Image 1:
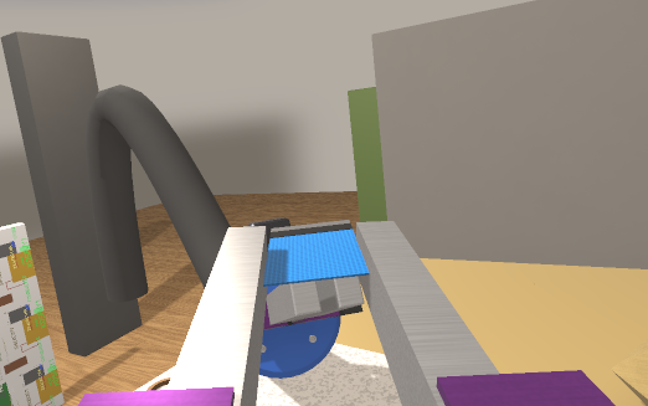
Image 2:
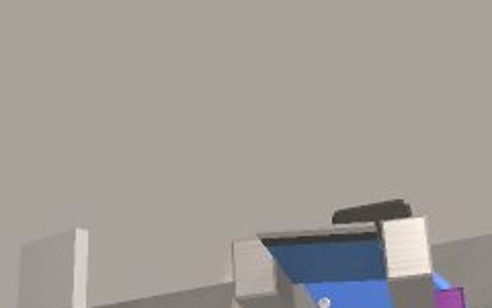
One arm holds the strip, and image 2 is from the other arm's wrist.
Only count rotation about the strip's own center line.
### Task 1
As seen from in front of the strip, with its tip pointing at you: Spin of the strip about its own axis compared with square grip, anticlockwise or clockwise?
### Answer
clockwise
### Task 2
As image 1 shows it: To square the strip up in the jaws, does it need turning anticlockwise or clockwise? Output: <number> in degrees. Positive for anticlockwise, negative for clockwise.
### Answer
-5
